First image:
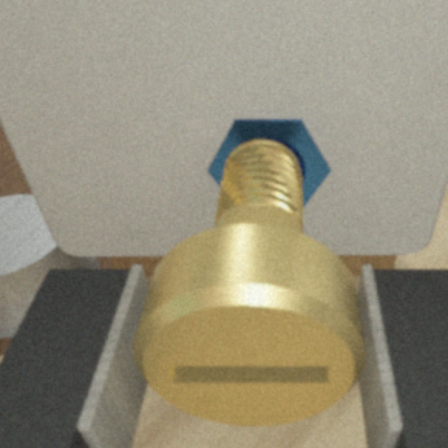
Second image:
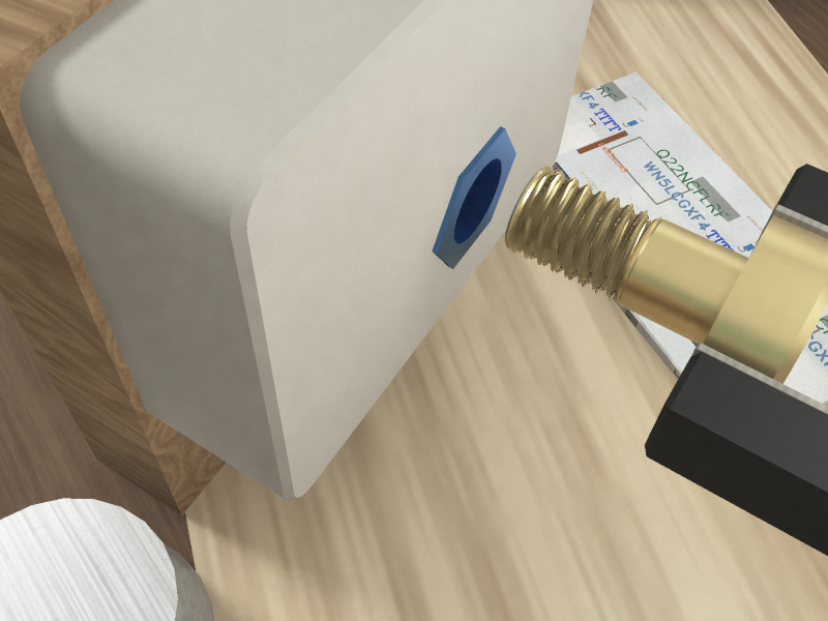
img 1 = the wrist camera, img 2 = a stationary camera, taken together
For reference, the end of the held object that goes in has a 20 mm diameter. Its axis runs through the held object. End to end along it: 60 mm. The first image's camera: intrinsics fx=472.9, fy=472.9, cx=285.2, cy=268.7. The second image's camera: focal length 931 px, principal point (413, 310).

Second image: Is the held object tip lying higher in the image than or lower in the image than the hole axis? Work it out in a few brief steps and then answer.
Tip at (526, 206), hole at (478, 201)
Gap along the axis ≈ 11.9 mm
Pushed straight in, it lands at (478, 183)
Its miss has a component of 16.4 px toward the top of the picture
Scale that way ≈ 4.63 px/mm
Offset = 16.4 / 4.63 = 3.5 mm
So: higher
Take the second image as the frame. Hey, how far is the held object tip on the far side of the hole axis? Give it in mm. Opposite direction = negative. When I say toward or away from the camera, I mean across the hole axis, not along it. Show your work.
The second image: tip at (526, 206), hole at (478, 201)
The first image: tip at (262, 173), hole at (269, 171)
Let g be the gap along the axis, d the offset away from the second image's camera, and s the offset downward in the second image
s ≈ -3.5 mm
In the second image it looks 9.7 mm out along the axis: 0.96 g + 0.27 d = 9.7
In the first image it looks -1.6 mm across the axis (right is positive): 0.67 d - 0.74 s = -1.6
Solving: g = 11.9 mm, d = -6.3 mm
So: -6.3
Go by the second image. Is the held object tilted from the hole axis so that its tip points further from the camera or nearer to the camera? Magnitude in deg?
1 degree further
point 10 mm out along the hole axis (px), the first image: (268, 192)
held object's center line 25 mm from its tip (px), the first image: (258, 235)
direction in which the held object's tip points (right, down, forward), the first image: [0.00, -0.69, 0.72]
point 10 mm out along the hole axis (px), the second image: (517, 221)
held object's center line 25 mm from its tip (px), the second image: (634, 258)
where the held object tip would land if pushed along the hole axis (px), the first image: (263, 148)
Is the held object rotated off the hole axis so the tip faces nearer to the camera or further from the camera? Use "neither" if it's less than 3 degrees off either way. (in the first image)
neither
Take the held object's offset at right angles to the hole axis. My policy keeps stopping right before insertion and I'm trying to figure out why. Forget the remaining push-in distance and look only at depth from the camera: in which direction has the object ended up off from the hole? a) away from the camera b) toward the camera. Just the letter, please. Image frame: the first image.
b
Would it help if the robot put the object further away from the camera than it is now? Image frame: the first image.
Yes
